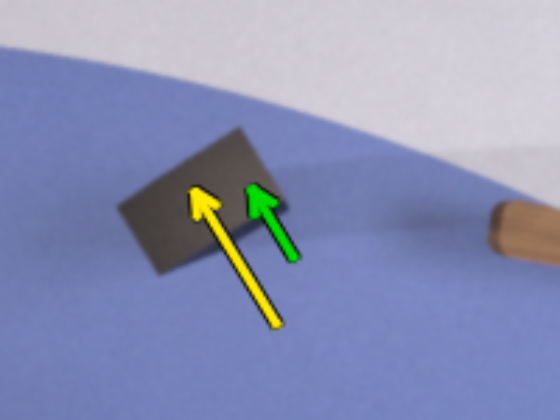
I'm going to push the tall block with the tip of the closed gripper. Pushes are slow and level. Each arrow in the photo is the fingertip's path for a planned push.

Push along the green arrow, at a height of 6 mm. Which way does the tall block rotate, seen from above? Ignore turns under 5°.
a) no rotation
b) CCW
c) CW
b
